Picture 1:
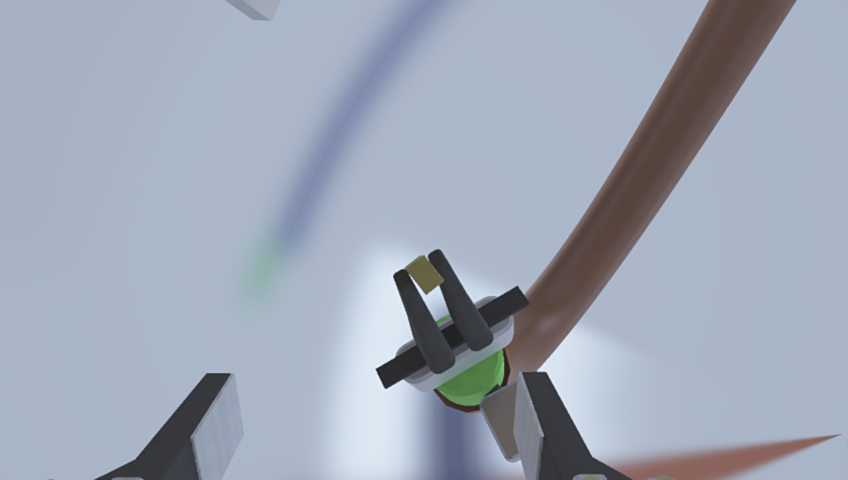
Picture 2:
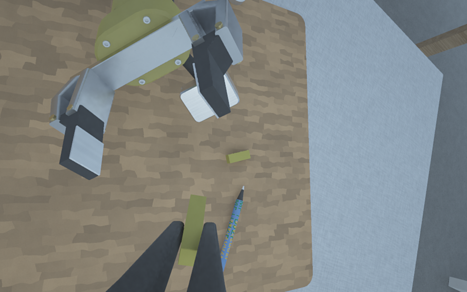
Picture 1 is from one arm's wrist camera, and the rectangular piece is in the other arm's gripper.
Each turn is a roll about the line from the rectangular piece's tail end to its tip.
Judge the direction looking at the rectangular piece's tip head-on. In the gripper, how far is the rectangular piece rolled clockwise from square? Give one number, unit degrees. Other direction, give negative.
-9
